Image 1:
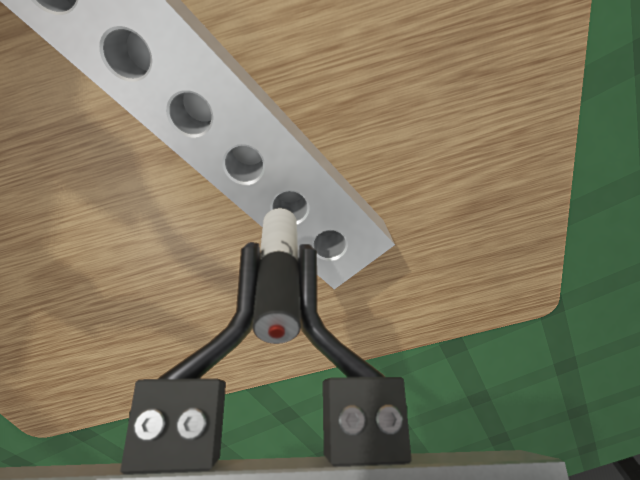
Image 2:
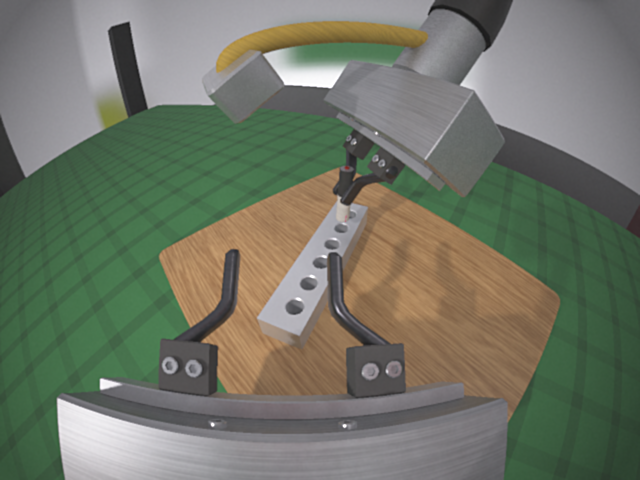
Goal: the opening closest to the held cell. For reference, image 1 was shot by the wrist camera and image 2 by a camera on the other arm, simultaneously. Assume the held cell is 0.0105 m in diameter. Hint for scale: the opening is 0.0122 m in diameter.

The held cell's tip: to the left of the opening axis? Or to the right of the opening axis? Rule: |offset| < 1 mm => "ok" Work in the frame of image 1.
Left

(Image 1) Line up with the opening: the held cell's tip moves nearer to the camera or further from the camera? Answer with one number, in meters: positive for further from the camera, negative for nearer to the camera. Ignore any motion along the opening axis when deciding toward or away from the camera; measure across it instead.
0.001

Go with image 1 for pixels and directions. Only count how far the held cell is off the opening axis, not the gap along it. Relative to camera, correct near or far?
Far

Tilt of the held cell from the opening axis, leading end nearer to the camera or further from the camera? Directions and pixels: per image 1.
Nearer

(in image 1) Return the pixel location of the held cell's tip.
(280, 222)

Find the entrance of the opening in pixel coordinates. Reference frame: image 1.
(290, 208)

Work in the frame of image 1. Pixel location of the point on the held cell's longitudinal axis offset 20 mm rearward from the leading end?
(279, 261)

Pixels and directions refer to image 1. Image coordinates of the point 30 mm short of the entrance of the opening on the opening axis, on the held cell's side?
(290, 255)

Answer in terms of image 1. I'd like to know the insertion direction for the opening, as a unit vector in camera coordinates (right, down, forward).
[-0.07, -0.52, 0.85]

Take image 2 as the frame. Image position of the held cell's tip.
(342, 218)

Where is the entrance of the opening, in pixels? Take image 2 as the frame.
(341, 227)

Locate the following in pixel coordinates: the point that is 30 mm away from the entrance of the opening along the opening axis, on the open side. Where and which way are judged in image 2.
(342, 197)

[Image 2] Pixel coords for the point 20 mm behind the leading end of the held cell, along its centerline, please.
(344, 197)

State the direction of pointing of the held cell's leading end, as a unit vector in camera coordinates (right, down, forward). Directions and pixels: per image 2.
[-0.01, 0.75, 0.67]

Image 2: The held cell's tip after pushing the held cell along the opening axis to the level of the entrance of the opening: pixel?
(342, 230)

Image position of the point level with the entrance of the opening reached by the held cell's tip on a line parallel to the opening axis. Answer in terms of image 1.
(280, 205)
